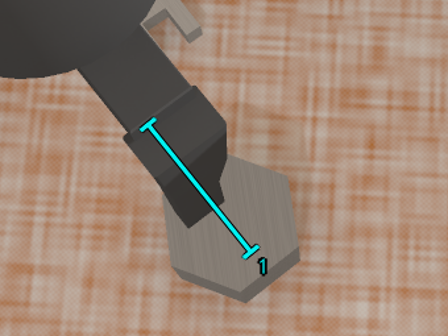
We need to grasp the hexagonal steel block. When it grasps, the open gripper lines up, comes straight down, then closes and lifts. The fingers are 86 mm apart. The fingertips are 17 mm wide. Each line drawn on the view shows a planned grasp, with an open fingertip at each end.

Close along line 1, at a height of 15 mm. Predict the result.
A finger hits the hexagonal steel block on the way in.
